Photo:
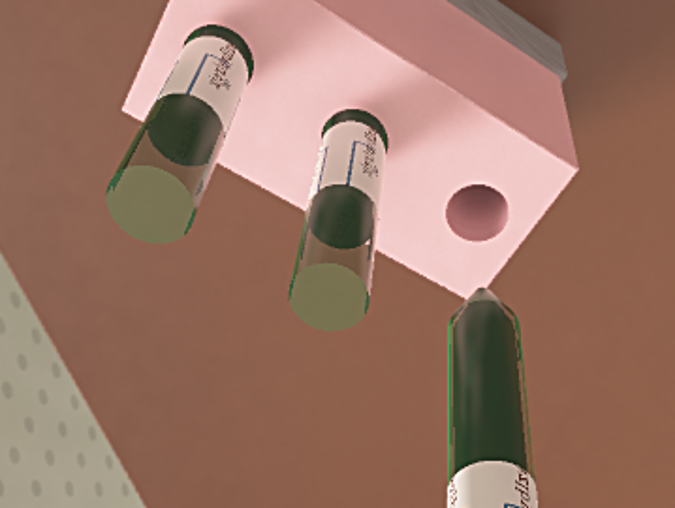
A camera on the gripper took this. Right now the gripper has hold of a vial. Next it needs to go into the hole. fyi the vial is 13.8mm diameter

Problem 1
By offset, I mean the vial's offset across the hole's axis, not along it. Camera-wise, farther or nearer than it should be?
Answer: Nearer
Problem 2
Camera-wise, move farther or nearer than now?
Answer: Farther
